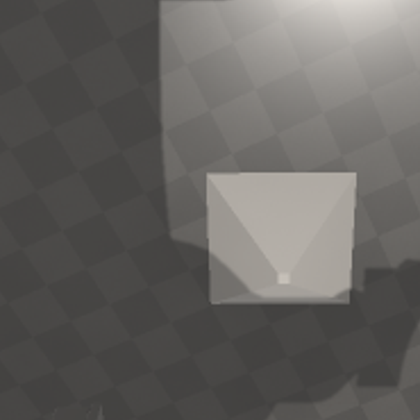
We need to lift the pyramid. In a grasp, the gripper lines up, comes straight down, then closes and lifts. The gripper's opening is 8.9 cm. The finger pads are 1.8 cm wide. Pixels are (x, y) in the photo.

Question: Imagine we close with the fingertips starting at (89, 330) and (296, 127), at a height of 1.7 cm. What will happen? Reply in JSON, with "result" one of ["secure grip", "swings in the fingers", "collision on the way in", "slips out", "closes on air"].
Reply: {"result": "closes on air"}
